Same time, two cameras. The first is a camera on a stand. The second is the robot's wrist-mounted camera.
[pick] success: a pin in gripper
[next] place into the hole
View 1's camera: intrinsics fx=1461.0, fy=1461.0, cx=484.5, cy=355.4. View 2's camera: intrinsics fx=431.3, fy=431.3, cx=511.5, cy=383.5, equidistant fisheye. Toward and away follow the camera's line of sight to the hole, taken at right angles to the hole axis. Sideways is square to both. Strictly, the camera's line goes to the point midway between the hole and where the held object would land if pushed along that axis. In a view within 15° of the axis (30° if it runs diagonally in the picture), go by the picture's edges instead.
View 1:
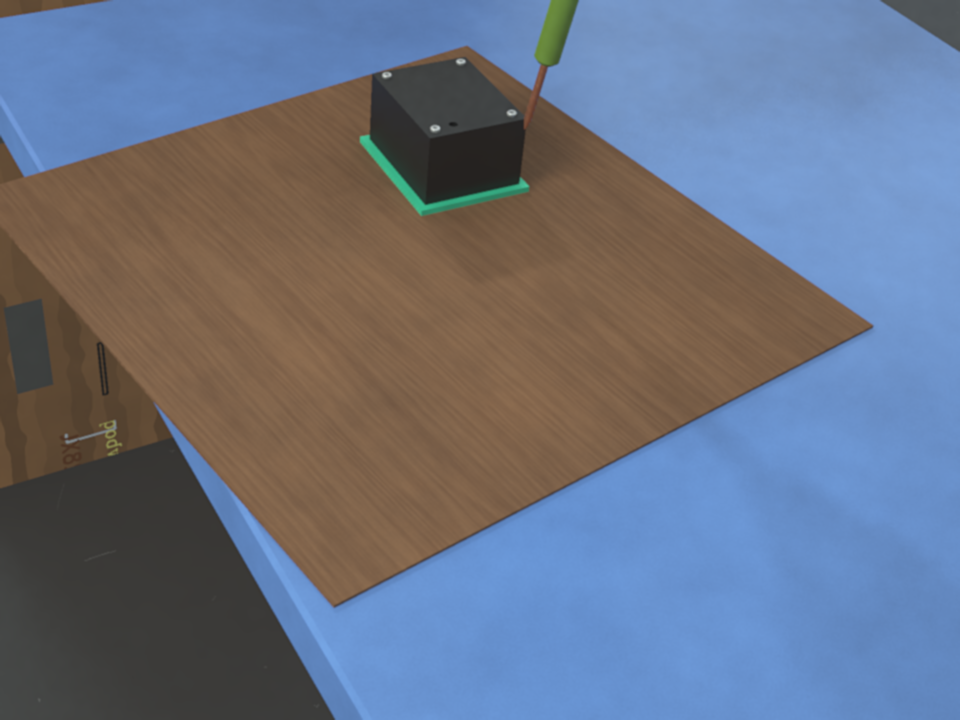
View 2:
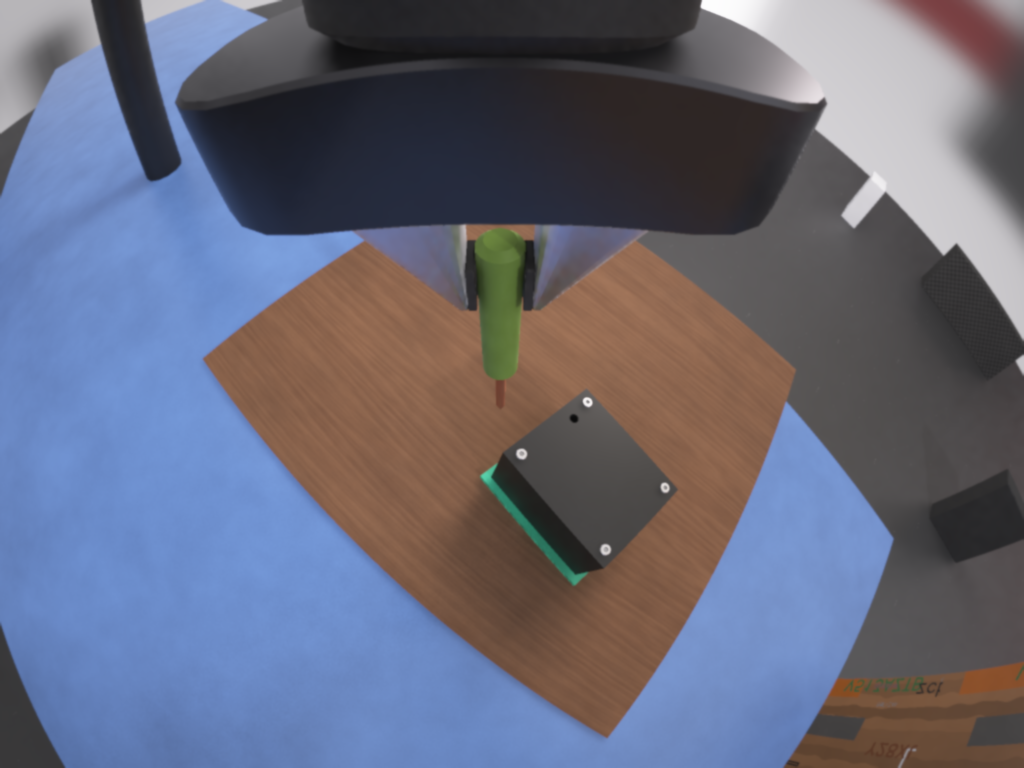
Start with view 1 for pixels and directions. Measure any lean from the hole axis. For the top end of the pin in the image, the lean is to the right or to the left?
right
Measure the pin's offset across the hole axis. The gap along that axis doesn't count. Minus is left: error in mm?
33.6 mm
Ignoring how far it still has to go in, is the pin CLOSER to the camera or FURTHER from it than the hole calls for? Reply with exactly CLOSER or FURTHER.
CLOSER
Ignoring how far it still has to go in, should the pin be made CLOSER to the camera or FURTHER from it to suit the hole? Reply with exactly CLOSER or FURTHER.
FURTHER
